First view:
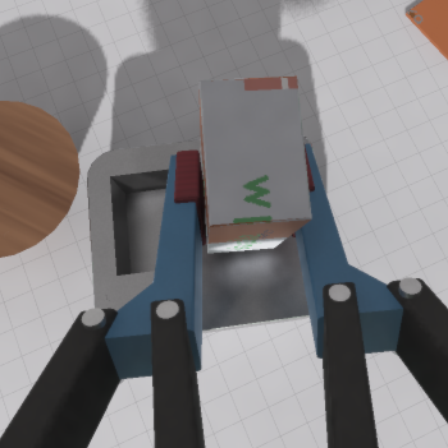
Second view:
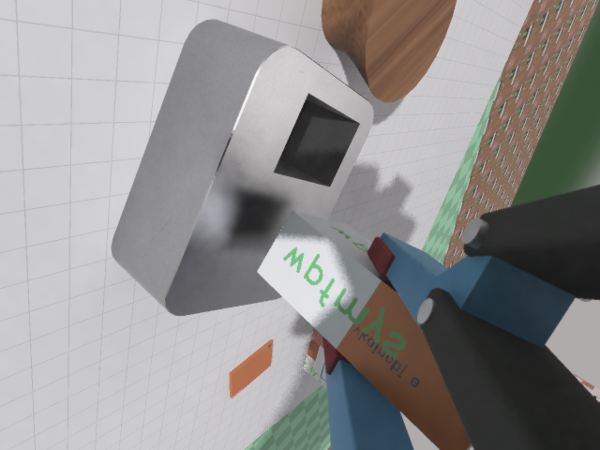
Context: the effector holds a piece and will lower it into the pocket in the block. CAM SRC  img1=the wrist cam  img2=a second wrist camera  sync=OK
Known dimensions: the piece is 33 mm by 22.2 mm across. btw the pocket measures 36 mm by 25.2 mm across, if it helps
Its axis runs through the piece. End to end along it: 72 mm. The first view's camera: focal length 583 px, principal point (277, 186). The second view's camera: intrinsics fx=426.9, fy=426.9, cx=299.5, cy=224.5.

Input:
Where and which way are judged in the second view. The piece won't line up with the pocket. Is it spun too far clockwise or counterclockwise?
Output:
It's spun 2° too far clockwise.
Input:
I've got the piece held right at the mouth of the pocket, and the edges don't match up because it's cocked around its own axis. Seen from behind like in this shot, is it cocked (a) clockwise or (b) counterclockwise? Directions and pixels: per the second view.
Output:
a
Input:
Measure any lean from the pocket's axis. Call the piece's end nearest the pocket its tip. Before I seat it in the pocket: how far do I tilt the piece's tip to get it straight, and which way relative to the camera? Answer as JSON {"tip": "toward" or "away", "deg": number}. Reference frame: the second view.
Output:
{"tip": "toward", "deg": 4}
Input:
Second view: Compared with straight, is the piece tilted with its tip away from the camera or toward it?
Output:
It's tilted with its tip away from the camera.
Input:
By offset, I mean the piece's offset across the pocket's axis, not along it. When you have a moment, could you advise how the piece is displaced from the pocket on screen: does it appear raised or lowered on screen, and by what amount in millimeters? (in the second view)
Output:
Lowered, 31.1 mm
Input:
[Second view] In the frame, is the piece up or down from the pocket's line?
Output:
It's down from the line in the frame.
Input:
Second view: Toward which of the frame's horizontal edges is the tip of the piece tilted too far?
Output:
Toward the top edge
